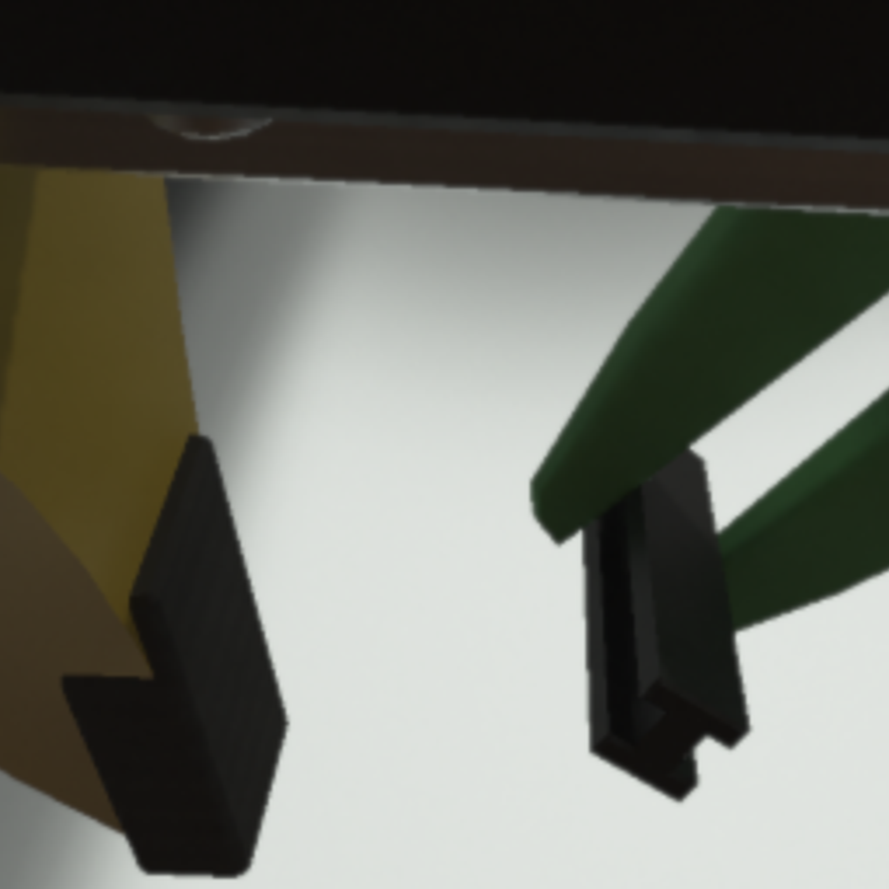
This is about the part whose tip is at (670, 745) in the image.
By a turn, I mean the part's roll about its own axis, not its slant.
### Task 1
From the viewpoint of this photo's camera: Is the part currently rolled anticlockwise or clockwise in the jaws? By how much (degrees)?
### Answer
17 degrees anticlockwise
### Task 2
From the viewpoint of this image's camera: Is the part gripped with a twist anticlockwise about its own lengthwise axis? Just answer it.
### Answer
Yes
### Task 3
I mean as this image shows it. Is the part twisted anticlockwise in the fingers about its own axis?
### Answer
Yes
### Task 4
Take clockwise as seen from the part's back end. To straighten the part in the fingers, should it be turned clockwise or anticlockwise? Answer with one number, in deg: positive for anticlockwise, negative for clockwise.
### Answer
17
